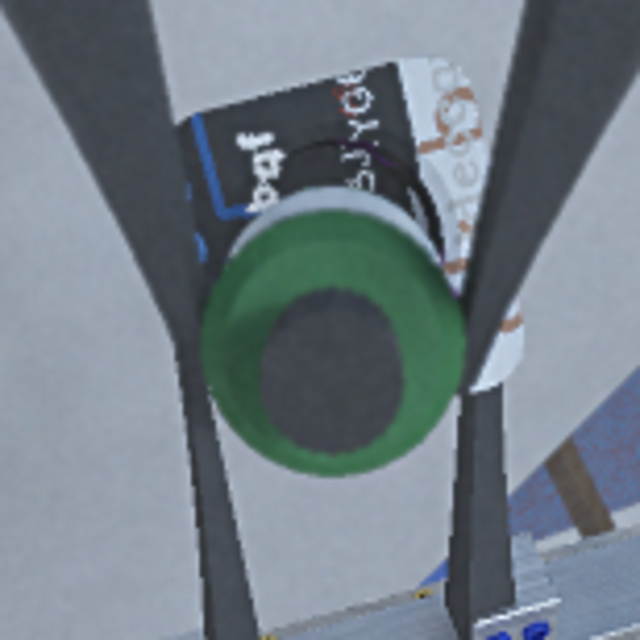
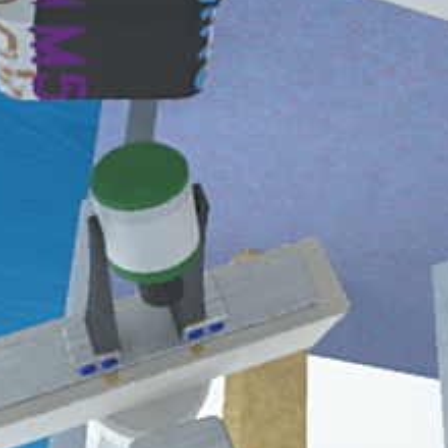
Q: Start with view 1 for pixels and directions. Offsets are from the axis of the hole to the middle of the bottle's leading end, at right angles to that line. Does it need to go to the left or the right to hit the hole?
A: right

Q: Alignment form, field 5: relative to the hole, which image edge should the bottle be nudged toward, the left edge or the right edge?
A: Right edge

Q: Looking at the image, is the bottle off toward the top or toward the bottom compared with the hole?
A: It's off toward the bottom of the image.

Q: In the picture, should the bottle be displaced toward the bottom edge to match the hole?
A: No

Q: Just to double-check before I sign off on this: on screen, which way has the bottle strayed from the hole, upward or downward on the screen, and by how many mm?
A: Downward, 6.9 mm

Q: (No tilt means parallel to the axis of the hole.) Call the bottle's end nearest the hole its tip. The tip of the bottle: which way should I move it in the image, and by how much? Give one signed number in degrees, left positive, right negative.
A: 9°

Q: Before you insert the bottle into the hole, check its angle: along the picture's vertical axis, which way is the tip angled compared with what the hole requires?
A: Up
